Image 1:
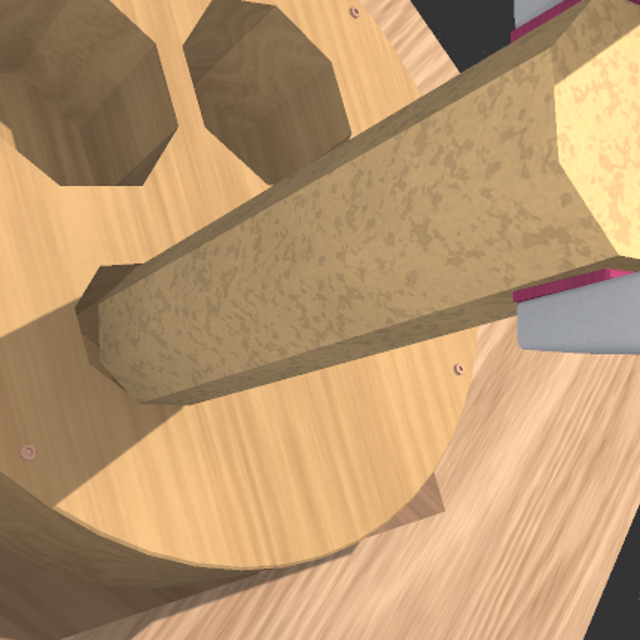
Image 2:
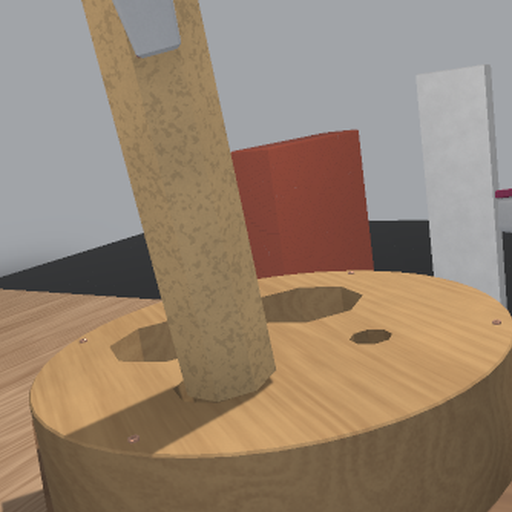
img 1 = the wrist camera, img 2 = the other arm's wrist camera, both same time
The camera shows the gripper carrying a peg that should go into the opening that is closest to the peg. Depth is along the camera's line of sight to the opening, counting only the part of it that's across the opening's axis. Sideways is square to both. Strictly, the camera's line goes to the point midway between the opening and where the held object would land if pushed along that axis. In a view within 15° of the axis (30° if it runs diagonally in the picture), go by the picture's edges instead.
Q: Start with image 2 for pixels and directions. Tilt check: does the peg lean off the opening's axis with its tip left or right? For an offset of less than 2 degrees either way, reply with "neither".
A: right

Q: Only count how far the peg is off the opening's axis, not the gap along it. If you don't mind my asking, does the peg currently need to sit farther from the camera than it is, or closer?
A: farther

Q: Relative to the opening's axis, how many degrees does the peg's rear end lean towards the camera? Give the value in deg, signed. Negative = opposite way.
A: 7
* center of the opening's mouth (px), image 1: (141, 329)
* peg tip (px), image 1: (161, 337)
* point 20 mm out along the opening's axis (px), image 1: (180, 304)
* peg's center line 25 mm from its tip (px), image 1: (206, 318)
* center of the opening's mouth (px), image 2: (221, 382)
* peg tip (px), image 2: (229, 374)
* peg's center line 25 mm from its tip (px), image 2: (216, 320)
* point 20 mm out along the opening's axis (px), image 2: (213, 336)
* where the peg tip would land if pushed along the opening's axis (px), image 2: (231, 383)
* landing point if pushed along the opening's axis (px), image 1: (154, 342)
